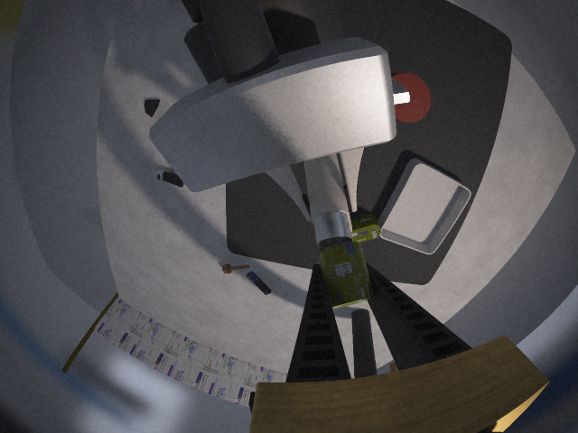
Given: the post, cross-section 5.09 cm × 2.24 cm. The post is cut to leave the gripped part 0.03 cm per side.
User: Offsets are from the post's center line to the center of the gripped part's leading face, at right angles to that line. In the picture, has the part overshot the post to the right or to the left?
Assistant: It has overshot to the left.

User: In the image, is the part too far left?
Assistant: Yes

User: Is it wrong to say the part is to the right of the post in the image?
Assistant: Yes

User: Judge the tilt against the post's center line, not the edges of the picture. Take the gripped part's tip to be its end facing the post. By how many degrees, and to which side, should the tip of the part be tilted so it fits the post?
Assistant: 5° to the right

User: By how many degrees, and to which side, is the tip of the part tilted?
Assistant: 5° to the left

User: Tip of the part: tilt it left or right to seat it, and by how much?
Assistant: Right by 5°
